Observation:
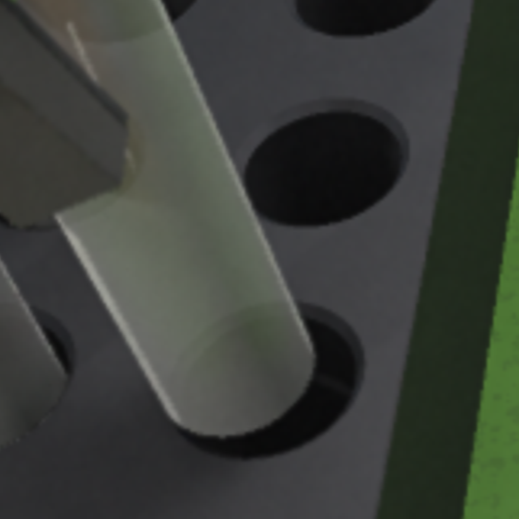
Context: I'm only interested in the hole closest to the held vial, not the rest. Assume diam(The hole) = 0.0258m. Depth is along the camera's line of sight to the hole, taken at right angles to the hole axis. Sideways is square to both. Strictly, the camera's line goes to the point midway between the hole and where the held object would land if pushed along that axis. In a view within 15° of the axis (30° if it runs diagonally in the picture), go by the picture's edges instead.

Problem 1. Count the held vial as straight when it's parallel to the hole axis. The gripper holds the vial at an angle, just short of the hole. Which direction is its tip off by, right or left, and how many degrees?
Right, 2 degrees

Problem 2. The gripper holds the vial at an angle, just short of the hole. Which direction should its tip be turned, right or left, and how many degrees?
Left, 2 degrees

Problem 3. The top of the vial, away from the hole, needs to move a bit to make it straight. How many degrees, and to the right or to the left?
2° to the right

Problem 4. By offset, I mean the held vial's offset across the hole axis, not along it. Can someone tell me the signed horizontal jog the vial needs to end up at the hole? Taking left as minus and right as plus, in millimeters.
+3.3 mm
